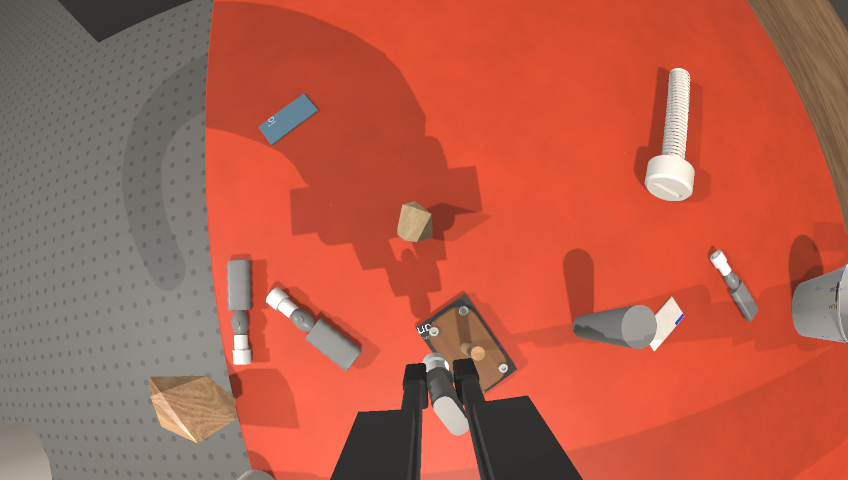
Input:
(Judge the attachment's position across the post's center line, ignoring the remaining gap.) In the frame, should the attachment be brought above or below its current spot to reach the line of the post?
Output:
Above

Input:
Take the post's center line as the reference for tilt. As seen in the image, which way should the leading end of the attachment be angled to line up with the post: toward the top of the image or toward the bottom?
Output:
bottom

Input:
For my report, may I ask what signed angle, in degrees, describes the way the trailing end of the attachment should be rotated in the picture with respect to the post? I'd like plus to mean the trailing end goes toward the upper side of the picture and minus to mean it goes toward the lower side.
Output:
+9°

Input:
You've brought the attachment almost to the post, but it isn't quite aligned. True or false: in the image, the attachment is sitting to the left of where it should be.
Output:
True

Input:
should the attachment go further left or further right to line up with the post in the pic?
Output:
further right

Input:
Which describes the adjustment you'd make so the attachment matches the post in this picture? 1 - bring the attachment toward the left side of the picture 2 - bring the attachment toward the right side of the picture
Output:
2
